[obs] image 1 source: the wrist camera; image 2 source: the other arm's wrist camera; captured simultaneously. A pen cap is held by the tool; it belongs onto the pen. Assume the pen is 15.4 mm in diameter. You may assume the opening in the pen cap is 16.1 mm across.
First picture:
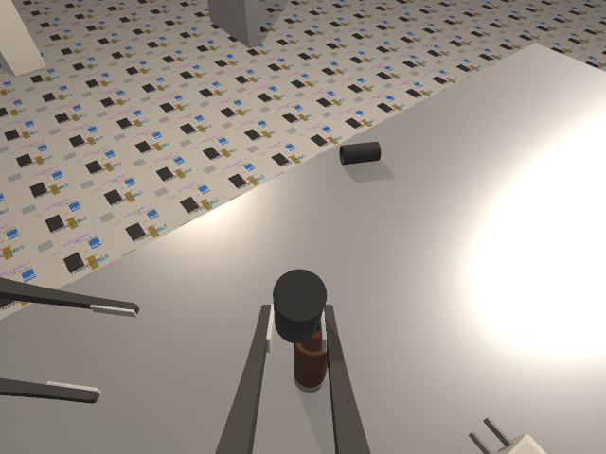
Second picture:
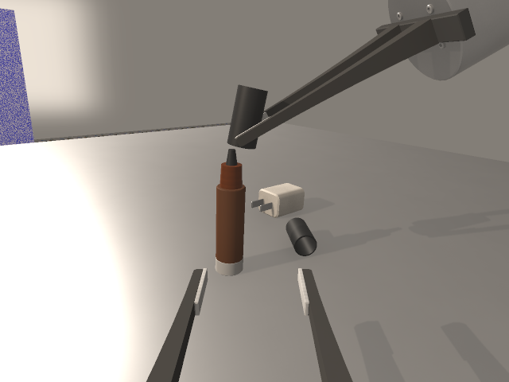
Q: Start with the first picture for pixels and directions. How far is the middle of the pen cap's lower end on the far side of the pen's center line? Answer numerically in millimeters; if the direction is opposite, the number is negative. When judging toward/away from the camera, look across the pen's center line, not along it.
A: -5.9
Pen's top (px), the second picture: (232, 149)

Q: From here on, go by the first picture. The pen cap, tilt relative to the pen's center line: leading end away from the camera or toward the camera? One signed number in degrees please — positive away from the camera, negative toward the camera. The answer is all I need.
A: 10

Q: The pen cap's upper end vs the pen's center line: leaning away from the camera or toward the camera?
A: Toward
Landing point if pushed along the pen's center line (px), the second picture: (241, 152)
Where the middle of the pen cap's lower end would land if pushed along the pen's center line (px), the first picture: (296, 325)

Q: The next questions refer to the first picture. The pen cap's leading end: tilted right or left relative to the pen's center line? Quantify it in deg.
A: Left, 2°
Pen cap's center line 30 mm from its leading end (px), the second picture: (251, 97)
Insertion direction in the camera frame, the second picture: [-0.05, 0.95, 0.32]
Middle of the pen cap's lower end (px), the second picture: (241, 145)
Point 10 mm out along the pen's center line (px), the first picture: (316, 304)

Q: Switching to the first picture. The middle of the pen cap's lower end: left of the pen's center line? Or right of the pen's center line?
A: Left
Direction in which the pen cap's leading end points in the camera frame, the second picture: [-0.21, 0.94, 0.27]
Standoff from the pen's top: 4.4 mm
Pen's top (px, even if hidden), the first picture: (315, 314)
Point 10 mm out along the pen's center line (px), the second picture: (232, 134)
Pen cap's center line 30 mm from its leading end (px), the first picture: (299, 299)
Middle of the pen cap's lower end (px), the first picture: (296, 321)

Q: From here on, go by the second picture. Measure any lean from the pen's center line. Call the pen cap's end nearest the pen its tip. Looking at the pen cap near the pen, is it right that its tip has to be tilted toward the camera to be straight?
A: No

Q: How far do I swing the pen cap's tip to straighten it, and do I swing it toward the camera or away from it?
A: 2°, away from the camera
